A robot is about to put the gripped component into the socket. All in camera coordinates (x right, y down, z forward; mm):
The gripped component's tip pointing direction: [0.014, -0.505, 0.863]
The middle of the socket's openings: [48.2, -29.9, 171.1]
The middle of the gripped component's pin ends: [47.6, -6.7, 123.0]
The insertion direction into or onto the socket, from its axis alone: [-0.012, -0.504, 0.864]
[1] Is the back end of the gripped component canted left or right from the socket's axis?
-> left
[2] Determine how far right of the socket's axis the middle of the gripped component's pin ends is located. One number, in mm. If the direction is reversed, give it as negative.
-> -1.2
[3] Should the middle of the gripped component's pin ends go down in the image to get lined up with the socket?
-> yes
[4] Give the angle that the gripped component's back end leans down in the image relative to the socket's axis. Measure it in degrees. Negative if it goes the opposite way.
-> 0
